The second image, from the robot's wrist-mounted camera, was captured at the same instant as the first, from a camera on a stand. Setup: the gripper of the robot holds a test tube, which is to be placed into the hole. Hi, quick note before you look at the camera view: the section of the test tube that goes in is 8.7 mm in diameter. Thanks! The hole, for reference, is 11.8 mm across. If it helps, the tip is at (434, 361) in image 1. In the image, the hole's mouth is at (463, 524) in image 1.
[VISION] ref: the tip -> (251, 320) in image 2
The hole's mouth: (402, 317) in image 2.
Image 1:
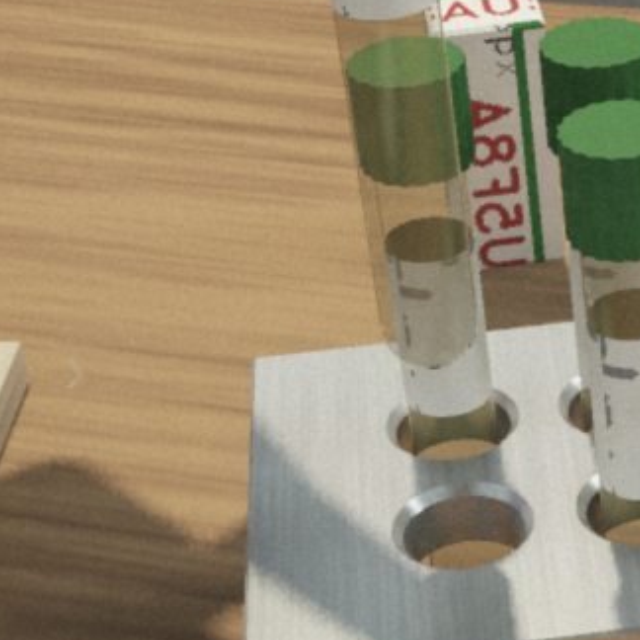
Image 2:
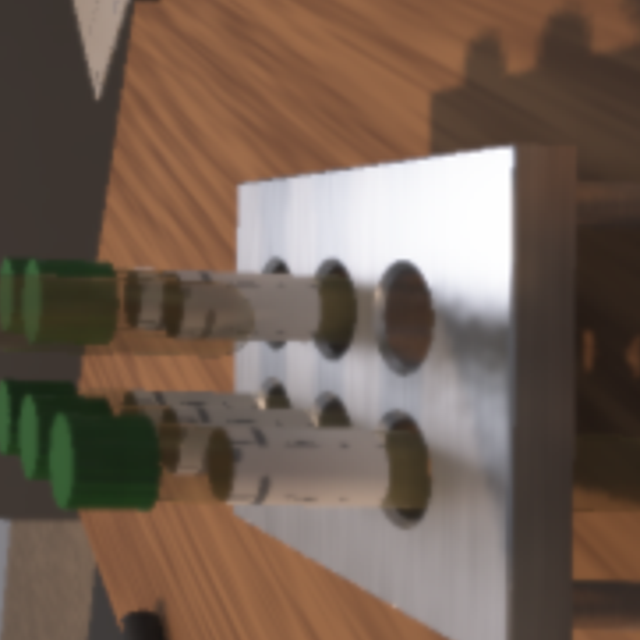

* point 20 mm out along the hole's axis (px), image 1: (439, 348)
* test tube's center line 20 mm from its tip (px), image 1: (408, 165)
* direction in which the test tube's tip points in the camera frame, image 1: [0.04, 0.81, 0.58]
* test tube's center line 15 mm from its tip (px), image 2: (123, 316)
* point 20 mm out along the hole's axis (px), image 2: (234, 312)
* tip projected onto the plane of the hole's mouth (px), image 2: (404, 324)
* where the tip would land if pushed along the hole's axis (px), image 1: (455, 520)

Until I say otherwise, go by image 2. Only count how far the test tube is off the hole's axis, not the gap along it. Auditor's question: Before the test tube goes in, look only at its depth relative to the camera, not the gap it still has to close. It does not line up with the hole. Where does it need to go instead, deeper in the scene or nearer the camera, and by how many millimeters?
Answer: Deeper in the scene, 0.6 mm

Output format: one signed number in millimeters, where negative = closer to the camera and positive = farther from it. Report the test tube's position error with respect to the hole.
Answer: -0.6

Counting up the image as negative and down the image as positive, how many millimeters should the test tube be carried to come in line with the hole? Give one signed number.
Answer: -0.8 mm
